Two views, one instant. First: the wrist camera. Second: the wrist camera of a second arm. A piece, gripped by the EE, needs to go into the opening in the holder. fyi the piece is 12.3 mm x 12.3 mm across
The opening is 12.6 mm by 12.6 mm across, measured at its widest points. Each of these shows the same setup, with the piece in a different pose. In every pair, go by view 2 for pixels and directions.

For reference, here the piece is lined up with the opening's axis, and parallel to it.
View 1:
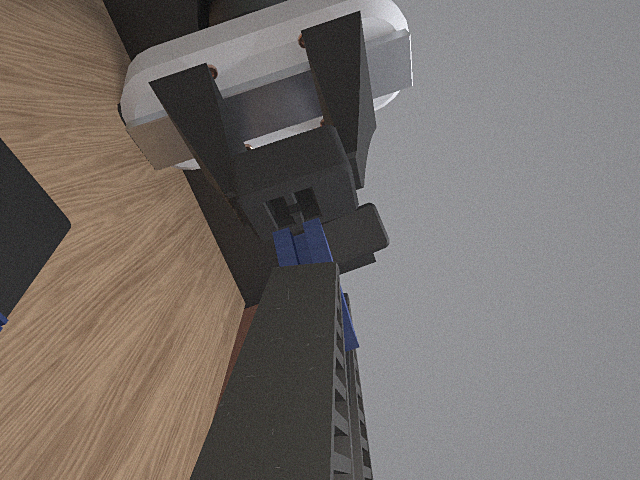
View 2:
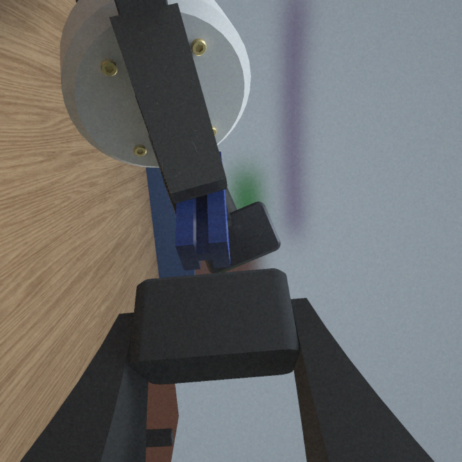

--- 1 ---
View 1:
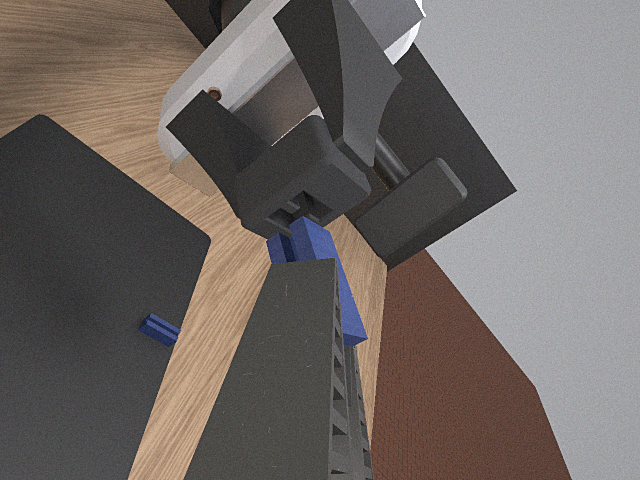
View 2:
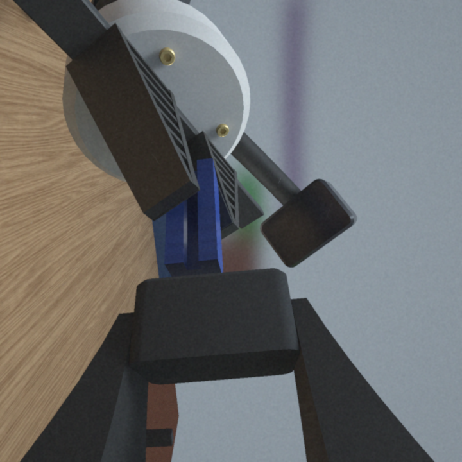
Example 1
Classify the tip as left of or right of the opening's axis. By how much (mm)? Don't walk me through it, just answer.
2.2 mm left
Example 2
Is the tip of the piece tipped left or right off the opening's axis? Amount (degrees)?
0 deg
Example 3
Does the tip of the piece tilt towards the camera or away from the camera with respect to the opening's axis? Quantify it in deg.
4 deg away
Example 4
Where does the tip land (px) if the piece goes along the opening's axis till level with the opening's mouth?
(195, 294)
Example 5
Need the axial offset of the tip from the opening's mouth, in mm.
5.8

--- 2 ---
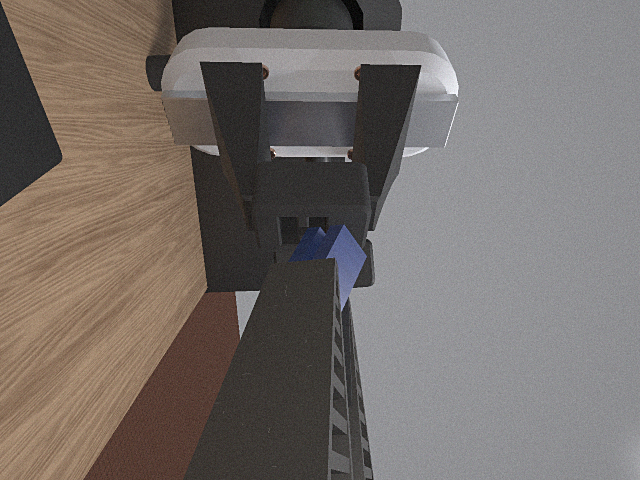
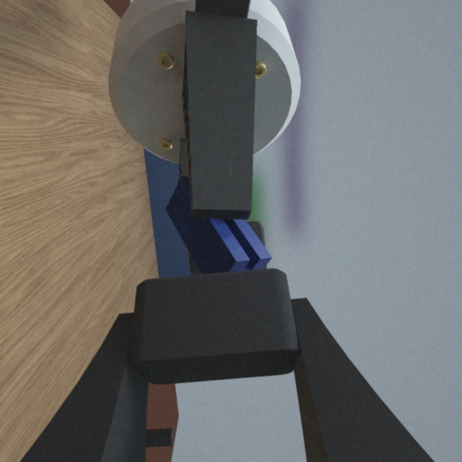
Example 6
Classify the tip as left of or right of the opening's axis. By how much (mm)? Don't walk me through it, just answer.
9.3 mm right
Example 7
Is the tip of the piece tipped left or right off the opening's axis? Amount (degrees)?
25 deg right
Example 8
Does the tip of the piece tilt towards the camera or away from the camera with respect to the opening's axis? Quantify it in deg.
1 deg towards
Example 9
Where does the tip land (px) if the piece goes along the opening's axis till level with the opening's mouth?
(244, 295)
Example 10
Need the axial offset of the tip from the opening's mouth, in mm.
5.2

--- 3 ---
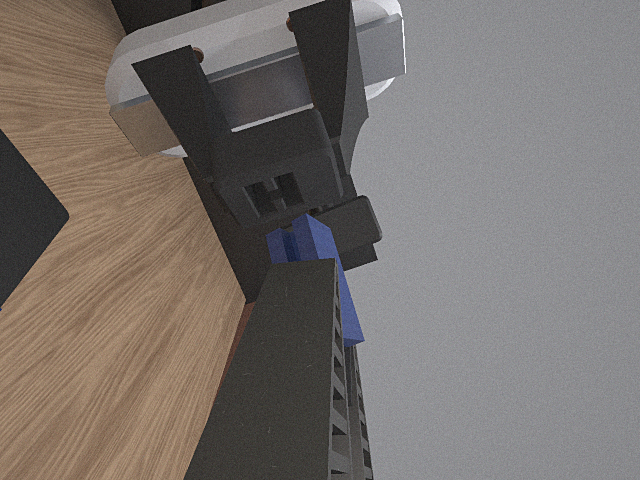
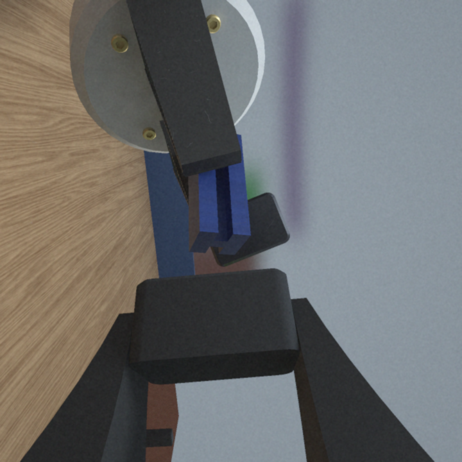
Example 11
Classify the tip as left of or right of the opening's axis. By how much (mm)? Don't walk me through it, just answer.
3.6 mm right
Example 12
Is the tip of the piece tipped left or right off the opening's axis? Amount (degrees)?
0 deg
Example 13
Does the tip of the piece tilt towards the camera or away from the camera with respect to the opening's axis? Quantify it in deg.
9 deg away
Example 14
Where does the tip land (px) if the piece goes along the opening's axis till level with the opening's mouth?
(220, 287)
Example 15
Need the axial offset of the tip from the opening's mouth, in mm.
11.6

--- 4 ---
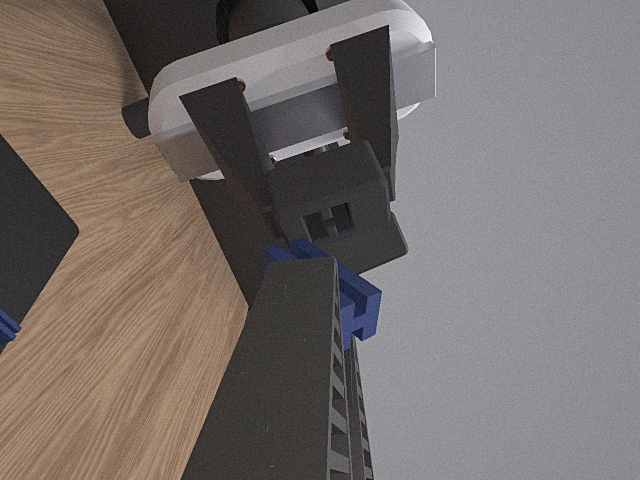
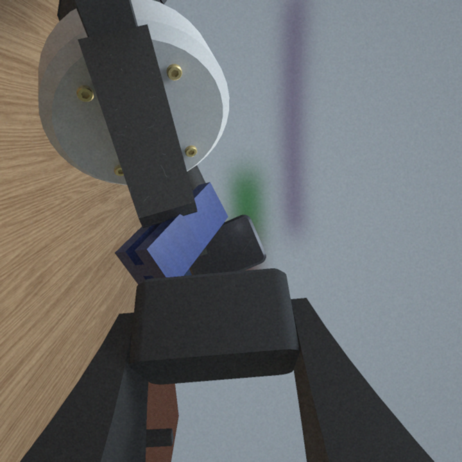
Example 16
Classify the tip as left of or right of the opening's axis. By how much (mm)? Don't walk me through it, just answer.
14.7 mm left
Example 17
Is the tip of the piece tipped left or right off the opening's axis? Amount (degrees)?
31 deg left
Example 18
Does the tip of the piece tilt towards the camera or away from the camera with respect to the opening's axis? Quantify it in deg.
10 deg towards
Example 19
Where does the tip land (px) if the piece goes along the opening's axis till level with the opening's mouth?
(141, 298)
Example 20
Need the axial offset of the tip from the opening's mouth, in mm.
7.3

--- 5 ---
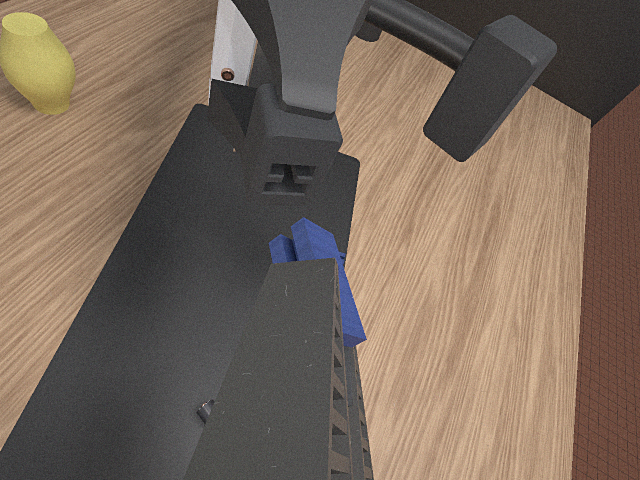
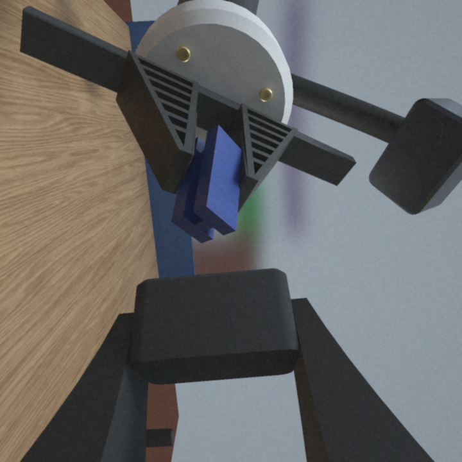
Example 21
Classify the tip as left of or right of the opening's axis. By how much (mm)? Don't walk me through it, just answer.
0.0 mm
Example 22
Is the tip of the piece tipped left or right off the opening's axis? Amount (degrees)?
8 deg left
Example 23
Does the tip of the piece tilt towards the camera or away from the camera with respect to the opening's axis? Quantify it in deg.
1 deg away
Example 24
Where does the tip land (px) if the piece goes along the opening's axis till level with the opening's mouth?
(205, 293)
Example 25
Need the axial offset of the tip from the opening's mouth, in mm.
19.2
